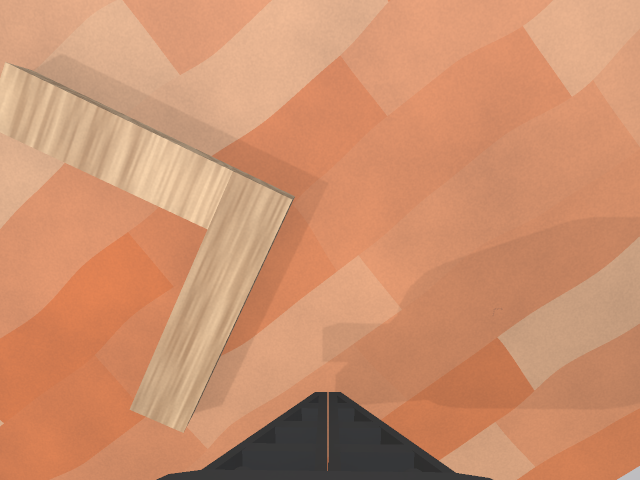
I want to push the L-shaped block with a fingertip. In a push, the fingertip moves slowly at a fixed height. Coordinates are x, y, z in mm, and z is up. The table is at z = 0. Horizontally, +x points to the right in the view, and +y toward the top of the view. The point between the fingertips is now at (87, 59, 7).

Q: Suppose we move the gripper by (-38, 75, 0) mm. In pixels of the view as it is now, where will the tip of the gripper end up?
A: (204, 180)

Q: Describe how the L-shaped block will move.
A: It slides, and turns counterclockwise by about 20° (seen from above).
